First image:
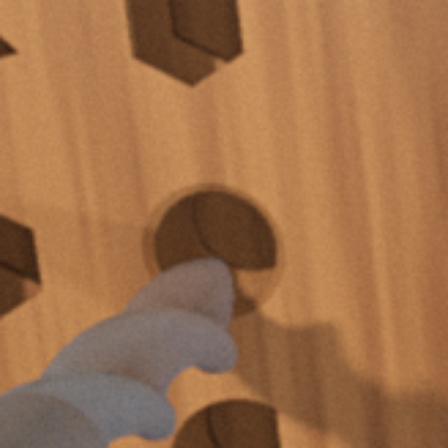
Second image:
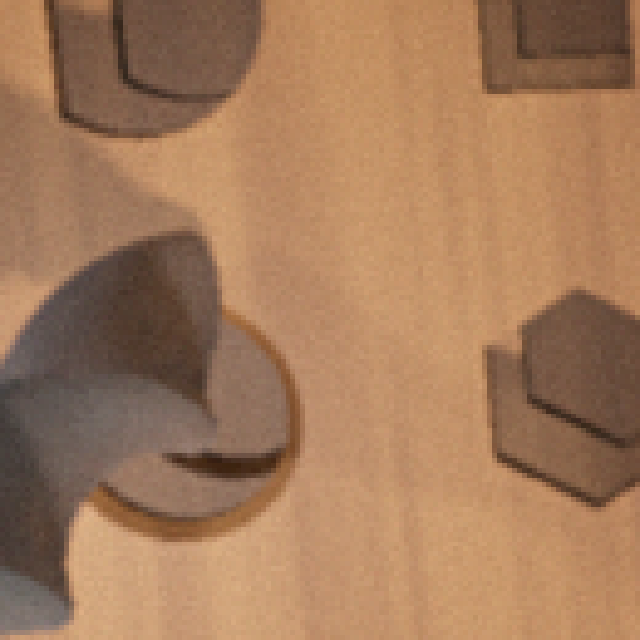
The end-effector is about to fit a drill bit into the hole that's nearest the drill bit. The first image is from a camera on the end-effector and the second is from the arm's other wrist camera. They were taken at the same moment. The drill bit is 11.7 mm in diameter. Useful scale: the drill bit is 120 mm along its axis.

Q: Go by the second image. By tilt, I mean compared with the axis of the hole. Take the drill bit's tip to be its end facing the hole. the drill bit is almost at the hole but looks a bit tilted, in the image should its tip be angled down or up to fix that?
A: its tip should be angled down.
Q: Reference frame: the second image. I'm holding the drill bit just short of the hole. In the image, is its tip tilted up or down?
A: Up
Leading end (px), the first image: [205, 311]
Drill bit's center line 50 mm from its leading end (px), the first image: [88, 418]
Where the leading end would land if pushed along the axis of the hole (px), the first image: [211, 305]
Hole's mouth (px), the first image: [214, 252]
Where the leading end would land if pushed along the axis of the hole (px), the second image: [180, 318]
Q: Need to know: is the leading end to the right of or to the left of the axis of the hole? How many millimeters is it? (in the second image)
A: Right, 0.9 mm
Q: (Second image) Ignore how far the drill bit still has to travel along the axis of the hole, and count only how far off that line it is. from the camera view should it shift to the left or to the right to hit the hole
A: to the left
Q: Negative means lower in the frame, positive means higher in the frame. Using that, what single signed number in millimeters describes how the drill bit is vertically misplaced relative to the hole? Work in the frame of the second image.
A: +5.8 mm
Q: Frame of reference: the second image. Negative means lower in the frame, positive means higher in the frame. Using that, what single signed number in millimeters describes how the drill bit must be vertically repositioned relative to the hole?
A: -5.8 mm
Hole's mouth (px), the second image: [174, 418]
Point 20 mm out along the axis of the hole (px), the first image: [165, 299]
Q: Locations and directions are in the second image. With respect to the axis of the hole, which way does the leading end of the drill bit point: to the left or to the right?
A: Right
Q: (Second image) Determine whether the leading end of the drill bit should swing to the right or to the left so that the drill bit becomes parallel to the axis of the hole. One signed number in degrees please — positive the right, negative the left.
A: -3
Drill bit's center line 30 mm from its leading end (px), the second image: [25, 486]
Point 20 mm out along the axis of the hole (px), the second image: [98, 496]
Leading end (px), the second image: [172, 326]
